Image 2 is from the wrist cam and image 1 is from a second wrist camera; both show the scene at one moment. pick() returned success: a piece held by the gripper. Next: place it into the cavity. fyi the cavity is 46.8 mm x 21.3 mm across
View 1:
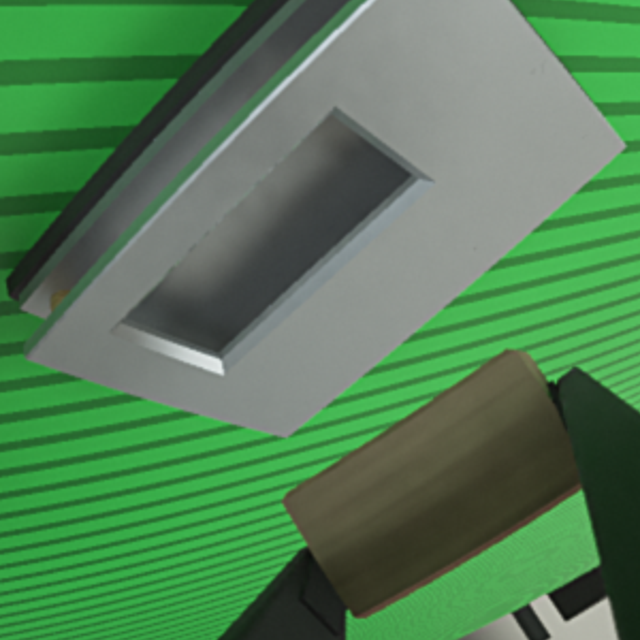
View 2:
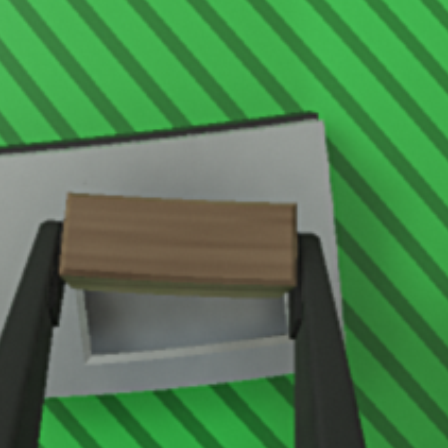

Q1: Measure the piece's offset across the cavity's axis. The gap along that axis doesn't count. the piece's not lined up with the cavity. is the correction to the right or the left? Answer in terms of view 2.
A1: to the right
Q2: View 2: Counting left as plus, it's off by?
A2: 2.0 mm
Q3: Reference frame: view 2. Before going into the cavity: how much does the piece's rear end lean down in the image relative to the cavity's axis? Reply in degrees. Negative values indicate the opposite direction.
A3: -20.9
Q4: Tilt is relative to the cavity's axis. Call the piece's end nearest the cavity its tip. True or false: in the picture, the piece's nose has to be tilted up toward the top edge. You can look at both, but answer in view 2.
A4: True
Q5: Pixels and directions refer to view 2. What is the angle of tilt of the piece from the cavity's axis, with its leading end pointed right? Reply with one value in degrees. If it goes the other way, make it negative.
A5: -1.3
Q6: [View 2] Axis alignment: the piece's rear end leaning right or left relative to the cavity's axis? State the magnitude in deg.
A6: right, 1.3°
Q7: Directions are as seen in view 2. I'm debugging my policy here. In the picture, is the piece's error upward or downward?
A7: Upward
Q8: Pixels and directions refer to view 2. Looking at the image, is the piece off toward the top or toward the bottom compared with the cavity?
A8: It's off toward the top of the image.
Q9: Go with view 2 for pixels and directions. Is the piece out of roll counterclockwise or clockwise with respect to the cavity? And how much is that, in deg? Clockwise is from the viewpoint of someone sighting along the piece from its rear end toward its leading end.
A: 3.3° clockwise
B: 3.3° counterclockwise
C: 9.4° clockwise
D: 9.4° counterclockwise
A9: C
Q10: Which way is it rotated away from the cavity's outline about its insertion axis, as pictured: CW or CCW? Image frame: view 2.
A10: CW
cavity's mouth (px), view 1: (269, 259)
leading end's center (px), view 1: (405, 423)
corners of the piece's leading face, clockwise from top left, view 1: (285, 492), (506, 348), (519, 351), (319, 483)
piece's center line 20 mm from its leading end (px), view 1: (480, 537)
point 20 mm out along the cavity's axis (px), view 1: (312, 363)
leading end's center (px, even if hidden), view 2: (177, 259)
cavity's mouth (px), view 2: (185, 306)
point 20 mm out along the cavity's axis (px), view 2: (186, 331)
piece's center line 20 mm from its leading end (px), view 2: (180, 240)
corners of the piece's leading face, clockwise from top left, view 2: (82, 222), (274, 231), (273, 294), (77, 285)
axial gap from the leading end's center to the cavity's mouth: 26.4 mm
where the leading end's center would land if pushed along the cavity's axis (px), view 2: (176, 237)
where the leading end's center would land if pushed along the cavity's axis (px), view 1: (341, 294)
